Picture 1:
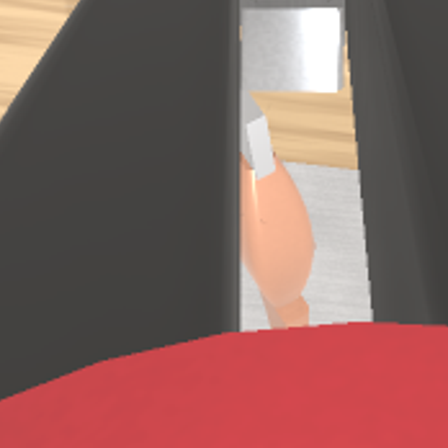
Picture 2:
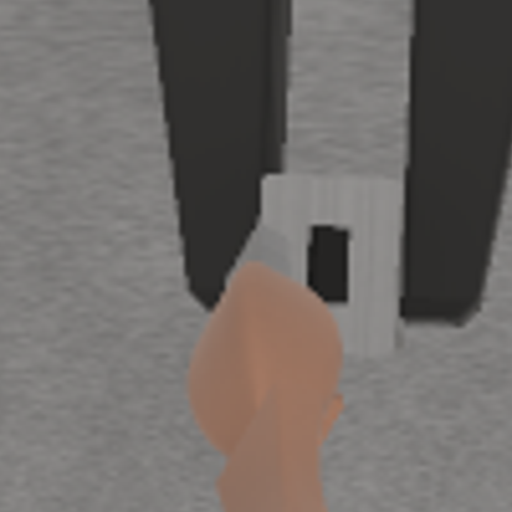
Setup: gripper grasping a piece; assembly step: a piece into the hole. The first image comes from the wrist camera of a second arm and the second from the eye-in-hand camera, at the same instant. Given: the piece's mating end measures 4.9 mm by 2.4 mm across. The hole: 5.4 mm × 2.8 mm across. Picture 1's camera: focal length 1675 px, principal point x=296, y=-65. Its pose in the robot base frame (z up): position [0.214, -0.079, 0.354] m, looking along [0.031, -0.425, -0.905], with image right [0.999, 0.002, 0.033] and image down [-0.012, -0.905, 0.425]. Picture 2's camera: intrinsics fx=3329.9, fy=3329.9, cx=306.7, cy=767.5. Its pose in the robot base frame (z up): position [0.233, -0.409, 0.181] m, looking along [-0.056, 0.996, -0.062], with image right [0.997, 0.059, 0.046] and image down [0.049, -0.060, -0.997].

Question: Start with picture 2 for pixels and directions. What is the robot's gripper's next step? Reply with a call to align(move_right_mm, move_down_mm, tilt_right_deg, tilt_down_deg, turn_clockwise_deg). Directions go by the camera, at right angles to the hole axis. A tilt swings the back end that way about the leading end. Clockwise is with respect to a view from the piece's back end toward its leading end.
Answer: align(4.8, 0.4, -5, -18, -27)
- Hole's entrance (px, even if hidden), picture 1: x=290, y=55
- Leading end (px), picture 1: x=244, y=104
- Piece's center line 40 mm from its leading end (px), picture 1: x=282, y=298
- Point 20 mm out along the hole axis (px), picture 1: x=290, y=209
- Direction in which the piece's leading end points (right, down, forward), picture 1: [-0.09, -0.67, -0.74]
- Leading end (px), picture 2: x=256, y=258
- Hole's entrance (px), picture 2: x=328, y=264
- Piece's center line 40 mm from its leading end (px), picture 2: x=271, y=456
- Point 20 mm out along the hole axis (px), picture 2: x=311, y=260
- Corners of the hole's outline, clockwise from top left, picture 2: x=310, y=226, x=348, y=228, x=345, y=303, x=307, y=301
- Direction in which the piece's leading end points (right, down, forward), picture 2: [-0.04, -0.44, 0.90]
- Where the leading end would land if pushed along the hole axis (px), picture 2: x=262, y=259
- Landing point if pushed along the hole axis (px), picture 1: x=244, y=57
